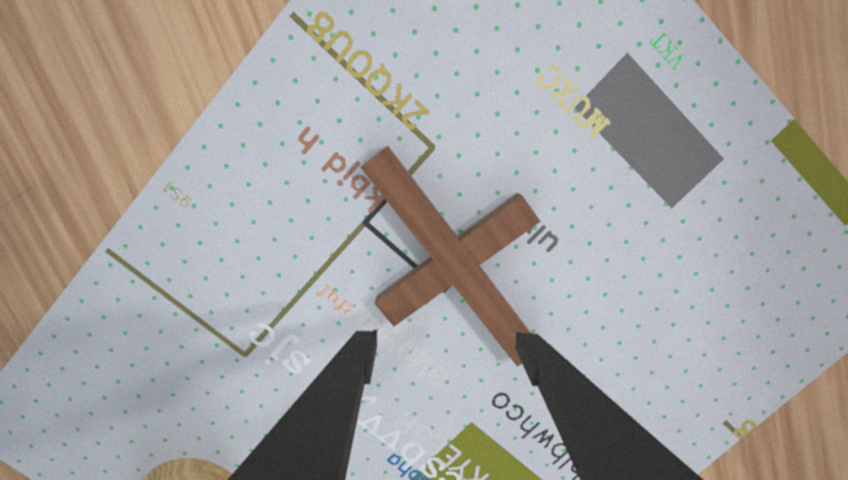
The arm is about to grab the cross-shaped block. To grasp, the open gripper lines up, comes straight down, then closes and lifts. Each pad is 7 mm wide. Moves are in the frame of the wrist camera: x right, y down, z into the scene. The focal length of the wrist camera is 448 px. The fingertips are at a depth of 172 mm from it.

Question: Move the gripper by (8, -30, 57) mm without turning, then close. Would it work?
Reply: Yes

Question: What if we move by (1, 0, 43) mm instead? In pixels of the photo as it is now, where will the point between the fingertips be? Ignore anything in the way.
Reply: (443, 318)

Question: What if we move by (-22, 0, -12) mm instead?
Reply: (387, 346)
